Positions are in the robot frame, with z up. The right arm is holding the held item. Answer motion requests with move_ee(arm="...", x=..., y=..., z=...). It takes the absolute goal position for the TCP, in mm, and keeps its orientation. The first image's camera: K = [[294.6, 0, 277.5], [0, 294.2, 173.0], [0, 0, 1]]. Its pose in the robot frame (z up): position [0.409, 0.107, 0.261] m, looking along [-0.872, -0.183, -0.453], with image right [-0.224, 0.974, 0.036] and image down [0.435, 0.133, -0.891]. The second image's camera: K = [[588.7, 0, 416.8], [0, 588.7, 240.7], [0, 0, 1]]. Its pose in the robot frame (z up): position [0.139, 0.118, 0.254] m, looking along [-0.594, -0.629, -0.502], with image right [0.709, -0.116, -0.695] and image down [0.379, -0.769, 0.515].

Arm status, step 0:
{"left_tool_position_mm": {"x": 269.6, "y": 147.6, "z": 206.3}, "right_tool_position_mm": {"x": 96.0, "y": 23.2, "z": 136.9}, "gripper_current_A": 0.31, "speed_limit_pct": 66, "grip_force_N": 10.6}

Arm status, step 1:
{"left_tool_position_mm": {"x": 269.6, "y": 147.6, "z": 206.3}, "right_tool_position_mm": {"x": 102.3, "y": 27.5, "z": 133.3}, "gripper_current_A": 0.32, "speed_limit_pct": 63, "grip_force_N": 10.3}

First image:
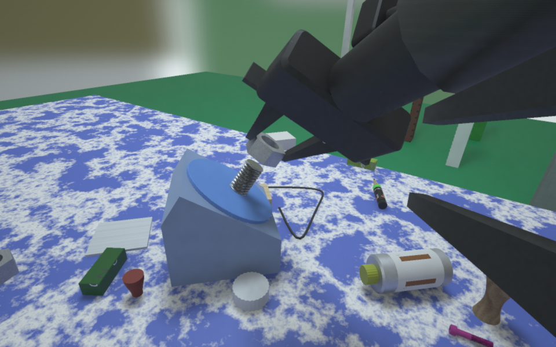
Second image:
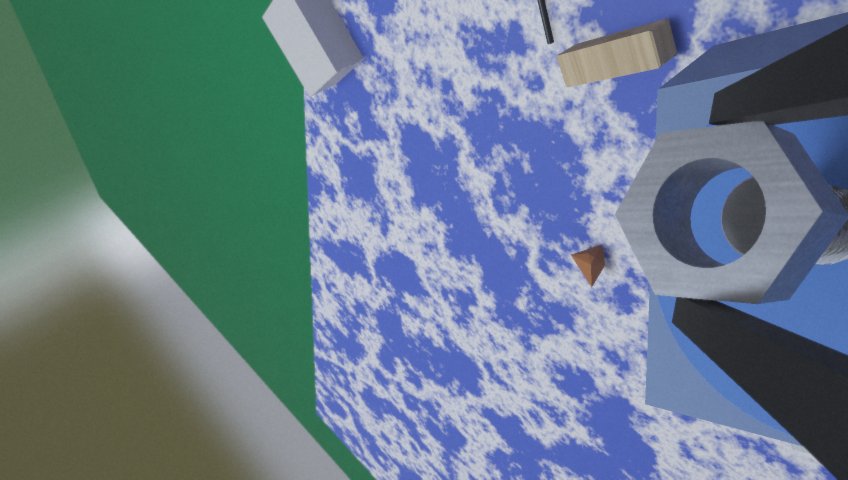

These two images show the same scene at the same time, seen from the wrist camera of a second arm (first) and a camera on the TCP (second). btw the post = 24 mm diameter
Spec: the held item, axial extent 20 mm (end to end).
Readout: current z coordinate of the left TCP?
206.3
